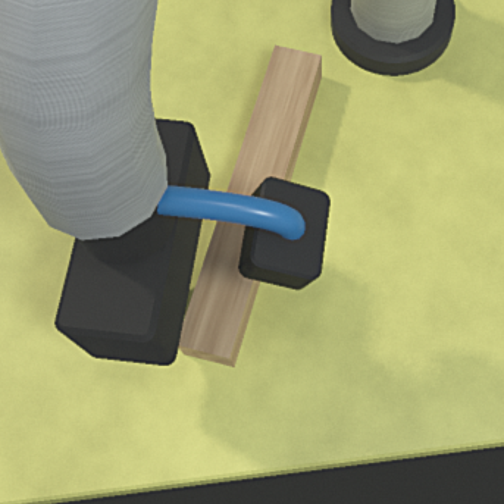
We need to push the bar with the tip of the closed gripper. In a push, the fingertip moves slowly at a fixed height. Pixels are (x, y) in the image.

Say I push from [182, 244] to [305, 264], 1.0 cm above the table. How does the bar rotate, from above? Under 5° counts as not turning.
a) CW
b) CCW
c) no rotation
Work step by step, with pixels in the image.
In the image, it goes mostly right.
The center of mass is at [255, 198].
The push's line passes below the center of mass.
Pushing right, below the center of mass, turns it counterclockwise.
Answer: b
